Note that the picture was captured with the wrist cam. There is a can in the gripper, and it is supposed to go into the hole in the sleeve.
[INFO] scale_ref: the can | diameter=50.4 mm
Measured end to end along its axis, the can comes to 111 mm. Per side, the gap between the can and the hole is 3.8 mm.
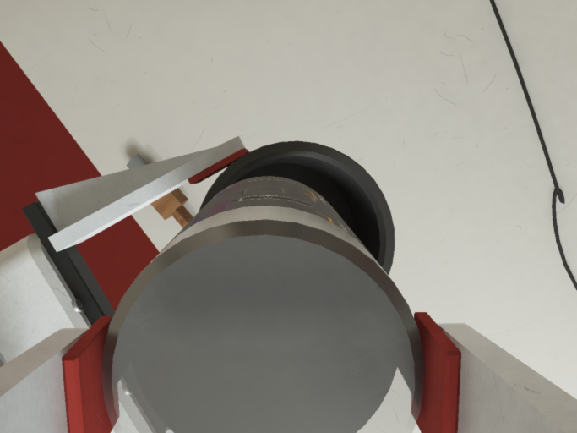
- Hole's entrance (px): (295, 243)
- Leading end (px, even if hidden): (268, 256)
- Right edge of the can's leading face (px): (341, 256)
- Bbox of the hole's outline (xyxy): [209, 156, 380, 328]
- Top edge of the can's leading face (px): (268, 182)
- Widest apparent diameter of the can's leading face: 147 px
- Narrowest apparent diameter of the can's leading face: 144 px
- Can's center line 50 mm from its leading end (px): (266, 293)
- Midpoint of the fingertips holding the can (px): (264, 364)
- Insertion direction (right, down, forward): [-0.06, -0.13, 0.99]
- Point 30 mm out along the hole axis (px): (304, 251)
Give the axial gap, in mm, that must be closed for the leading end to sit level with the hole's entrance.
Unclear when looking along the axis: probably 8 to 32 mm. A side view would settle it.
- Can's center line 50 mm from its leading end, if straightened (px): (277, 276)
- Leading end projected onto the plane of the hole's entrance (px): (266, 252)
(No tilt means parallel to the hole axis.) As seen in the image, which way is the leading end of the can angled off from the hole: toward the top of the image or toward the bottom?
top
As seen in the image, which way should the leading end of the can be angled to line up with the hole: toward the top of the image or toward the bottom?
bottom
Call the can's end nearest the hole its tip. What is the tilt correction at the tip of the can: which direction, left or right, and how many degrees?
Left, 3°
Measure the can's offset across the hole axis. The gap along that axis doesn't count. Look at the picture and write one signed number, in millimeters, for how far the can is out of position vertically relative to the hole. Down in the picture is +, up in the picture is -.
+3.0 mm
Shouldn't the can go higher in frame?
Yes
